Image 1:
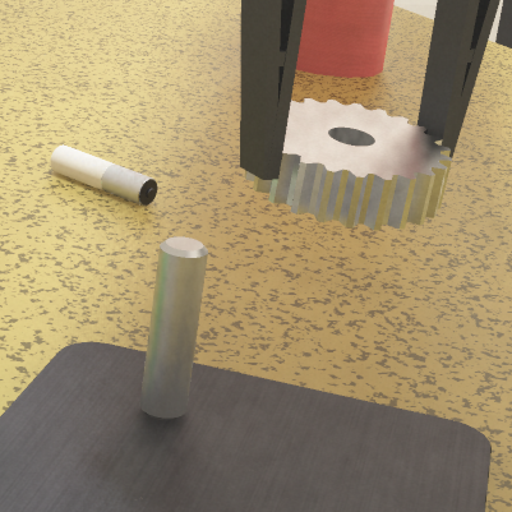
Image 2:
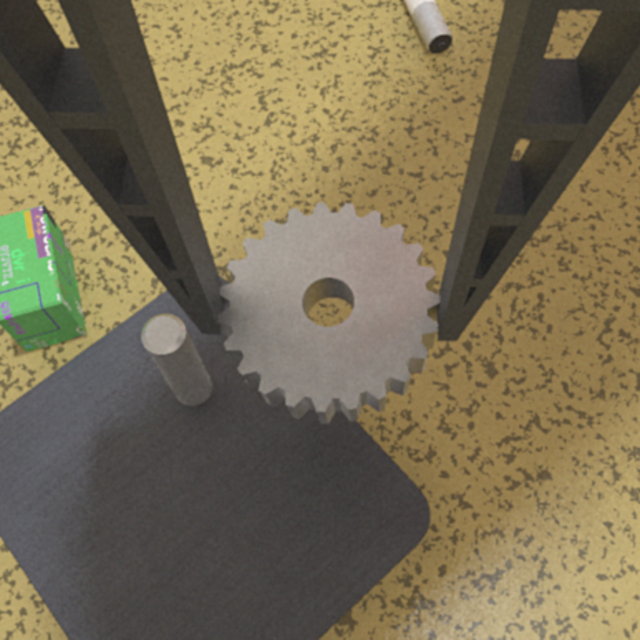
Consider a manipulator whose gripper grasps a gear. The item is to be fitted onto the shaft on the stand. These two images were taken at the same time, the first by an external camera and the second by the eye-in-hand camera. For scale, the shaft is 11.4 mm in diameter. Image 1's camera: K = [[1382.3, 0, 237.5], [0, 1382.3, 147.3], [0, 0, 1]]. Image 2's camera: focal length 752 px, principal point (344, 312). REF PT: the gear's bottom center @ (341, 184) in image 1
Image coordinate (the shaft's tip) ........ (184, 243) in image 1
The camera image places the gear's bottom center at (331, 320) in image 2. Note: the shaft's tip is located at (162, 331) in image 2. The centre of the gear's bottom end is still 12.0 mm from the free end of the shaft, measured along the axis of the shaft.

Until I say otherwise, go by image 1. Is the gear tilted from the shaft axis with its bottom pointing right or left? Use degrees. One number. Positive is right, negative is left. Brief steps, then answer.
Bottom at (341, 184)
10 mm back along its center line: (349, 147)
If it were straight, that would be at (347, 146)
The difference has a component of 1.5 px right
At about 4.08 px/mm, that's 1.5 / 4.08 = 0.4 mm
Its tail end leans asin(0.4 / 10) = 2° that way, so its bottom points left
Answer: -2

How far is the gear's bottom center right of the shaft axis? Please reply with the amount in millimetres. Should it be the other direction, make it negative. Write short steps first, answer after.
Bottom at (341, 184), shaft at (184, 243)
Gap along the axis ≈ 12.0 mm
Pushed straight on, it lands at (334, 230)
Its miss has a component of 145.9 px right
Scale that way ≈ 4.14 px/mm
Offset = 145.9 / 4.14 = 35.2 mm
Answer: 35.2

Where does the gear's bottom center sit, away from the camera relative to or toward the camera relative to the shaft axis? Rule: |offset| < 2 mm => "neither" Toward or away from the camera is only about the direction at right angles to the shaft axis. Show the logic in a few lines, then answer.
Image 1: bottom at (341, 184), shaft at (184, 243)
Image 2: bottom at (331, 320), shaft at (162, 331)
Let g be the gap along the axis, d the offset away from image 1's camera, and s the offset to the right in image 1
s ≈ 35.3 mm
In image 1 it looks 19.4 mm out along the axis: 0.94 g + 0.35 d - 0.02 s = 19.4
In image 2 it looks 35.8 mm across the axis (right is positive): 0.94 d + 0.33 s = 35.8
Solving: g = 11.8 mm, d = 25.7 mm
Answer: Away

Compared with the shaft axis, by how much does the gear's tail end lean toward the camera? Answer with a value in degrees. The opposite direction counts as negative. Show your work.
If it were straight, the gear would be seen about 73° from end-on
It's seen about 67° from end-on
Its tail end leans 73 - 67 = 6° toward the camera, so its bottom points away from the camera
Answer: 6
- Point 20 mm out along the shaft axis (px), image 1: (195, 162)
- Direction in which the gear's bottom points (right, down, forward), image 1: [-0.16, 0.91, 0.37]
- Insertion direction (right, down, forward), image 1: [-0.13, 0.95, 0.28]
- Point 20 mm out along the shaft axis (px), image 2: (143, 296)
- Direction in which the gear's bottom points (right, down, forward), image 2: [0.04, 0.34, 0.94]
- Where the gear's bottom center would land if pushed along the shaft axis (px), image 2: (332, 340)
